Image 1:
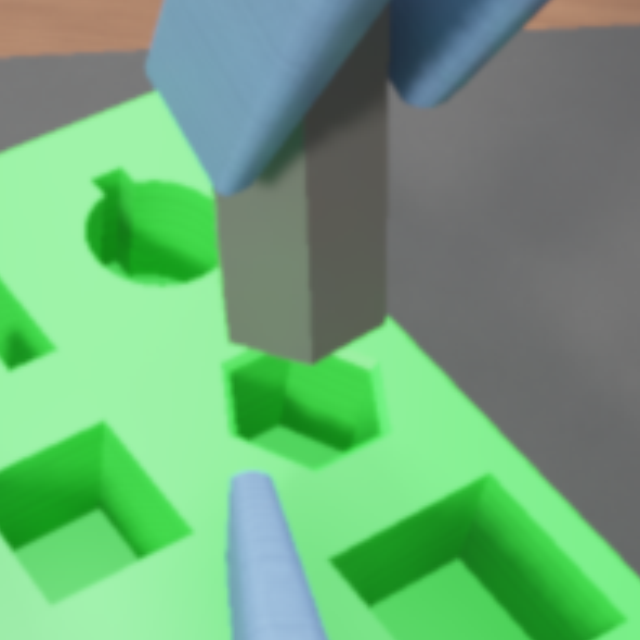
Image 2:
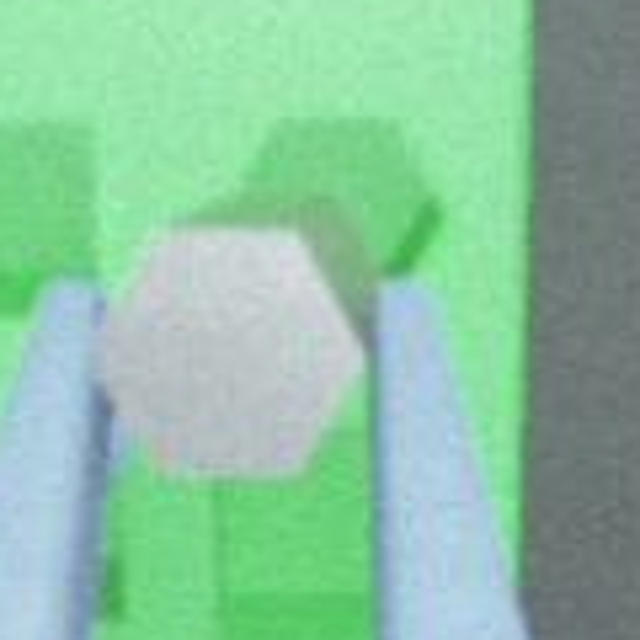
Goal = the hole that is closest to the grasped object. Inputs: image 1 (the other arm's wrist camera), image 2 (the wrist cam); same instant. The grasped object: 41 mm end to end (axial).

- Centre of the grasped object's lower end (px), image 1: (301, 303)
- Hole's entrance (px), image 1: (305, 397)
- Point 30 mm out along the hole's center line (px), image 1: (342, 216)
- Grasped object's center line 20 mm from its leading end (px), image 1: (295, 154)
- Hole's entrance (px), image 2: (339, 220)
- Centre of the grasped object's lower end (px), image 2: (280, 295)
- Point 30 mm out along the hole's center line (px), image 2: (342, 303)
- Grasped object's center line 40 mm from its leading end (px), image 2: (225, 351)
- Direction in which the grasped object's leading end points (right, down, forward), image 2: [0.08, -0.13, 0.99]
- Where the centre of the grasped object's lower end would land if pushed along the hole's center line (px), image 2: (283, 238)
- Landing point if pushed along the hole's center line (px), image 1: (278, 424)

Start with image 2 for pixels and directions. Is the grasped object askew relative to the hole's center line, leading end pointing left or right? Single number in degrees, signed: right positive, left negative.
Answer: 4.6

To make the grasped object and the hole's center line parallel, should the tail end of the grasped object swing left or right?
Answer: Right

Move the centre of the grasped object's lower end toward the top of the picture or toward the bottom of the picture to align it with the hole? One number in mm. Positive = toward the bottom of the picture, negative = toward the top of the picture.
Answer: -1.7

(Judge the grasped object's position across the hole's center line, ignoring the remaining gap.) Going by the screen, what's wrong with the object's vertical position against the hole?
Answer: It's low

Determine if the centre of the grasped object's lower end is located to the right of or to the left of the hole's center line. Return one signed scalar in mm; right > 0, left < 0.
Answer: -5.3

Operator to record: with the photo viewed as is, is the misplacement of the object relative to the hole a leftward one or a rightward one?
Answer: Leftward

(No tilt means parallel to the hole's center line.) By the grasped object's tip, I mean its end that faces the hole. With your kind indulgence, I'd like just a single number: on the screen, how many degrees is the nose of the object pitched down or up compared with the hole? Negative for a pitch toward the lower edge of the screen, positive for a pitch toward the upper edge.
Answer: -9.2°

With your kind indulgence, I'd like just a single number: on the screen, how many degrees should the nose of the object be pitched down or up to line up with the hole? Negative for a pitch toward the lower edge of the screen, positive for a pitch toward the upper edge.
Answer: +9.2°

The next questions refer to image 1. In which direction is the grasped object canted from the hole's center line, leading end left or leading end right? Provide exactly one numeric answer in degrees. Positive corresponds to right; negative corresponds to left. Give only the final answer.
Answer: 9.7

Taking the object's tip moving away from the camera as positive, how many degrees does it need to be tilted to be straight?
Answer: 3.3°

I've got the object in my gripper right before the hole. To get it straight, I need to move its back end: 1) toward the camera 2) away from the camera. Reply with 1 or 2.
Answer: 1
